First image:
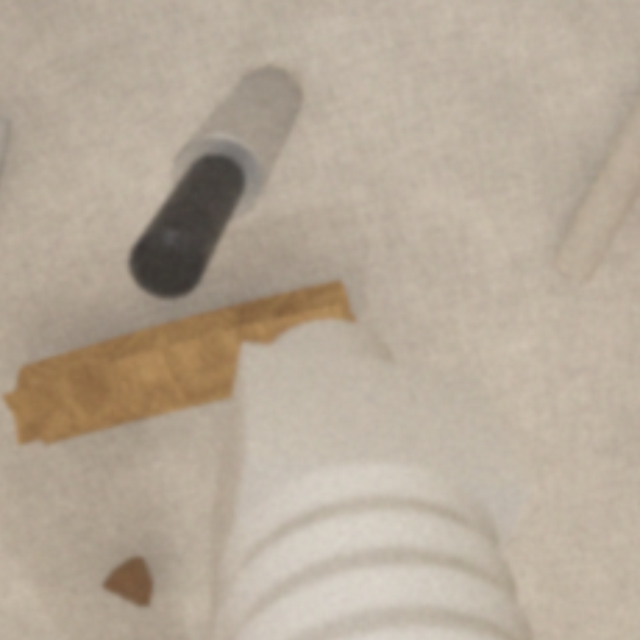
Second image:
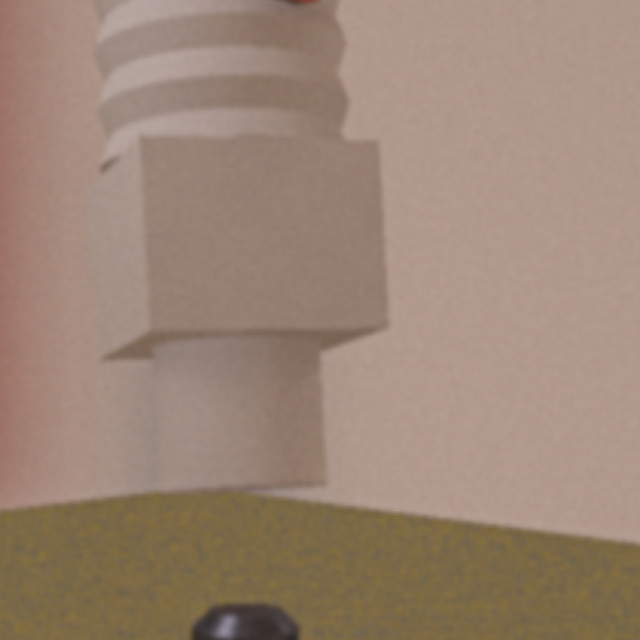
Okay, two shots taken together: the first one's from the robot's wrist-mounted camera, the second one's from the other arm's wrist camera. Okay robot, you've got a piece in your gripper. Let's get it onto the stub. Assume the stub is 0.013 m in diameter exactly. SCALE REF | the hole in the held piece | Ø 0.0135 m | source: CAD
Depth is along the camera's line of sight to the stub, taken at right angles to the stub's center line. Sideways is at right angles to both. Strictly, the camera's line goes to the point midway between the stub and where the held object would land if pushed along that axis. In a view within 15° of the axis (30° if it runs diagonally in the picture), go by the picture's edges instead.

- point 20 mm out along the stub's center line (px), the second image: [247, 441]
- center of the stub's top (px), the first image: [163, 269]
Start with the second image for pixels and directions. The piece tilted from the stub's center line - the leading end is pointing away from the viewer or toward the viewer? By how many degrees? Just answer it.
9° toward
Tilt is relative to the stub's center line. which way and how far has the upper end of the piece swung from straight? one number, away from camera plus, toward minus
+9°
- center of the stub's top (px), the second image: [246, 610]
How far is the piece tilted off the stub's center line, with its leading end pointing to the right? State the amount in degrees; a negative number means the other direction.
+4
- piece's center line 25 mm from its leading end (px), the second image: [234, 306]
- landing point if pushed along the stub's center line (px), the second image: [243, 564]
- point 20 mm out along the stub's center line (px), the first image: [132, 325]
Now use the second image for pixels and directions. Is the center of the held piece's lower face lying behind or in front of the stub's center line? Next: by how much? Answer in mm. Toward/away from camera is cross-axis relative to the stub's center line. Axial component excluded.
31 mm behind
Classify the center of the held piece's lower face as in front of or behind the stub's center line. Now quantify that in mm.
31 mm behind
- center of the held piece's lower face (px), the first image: [325, 380]
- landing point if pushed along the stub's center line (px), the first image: [330, 349]
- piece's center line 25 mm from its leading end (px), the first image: [343, 477]
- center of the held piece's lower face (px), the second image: [244, 489]
